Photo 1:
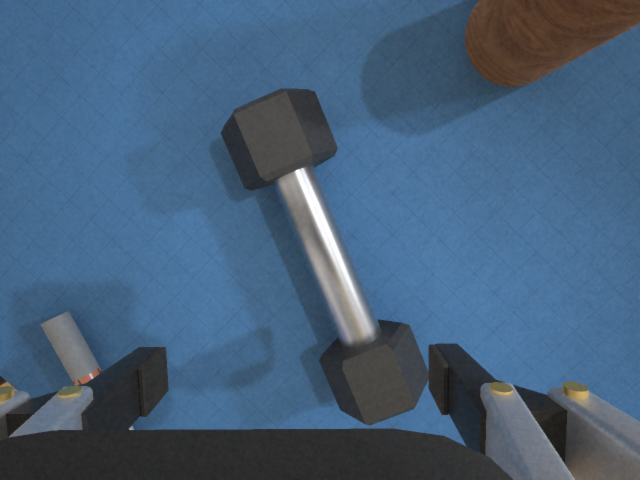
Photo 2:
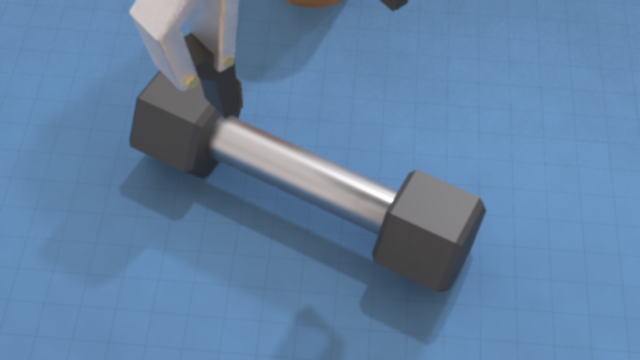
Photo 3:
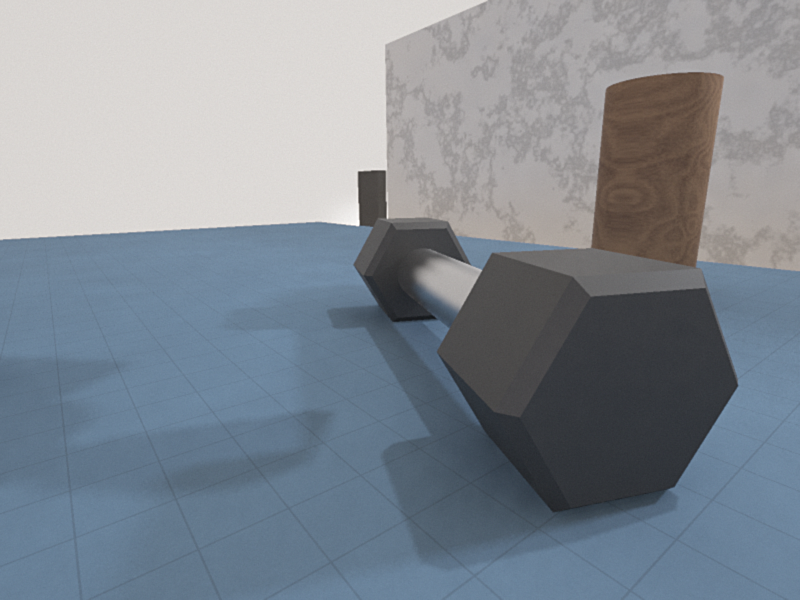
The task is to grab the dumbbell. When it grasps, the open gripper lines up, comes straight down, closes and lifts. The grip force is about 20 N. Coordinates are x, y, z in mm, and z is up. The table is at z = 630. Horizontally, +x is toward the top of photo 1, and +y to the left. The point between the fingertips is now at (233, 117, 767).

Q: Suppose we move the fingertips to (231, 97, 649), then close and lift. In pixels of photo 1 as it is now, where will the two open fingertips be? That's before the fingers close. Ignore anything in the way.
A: (283, 287) and (416, 285)

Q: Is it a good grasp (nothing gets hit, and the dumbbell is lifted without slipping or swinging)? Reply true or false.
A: false
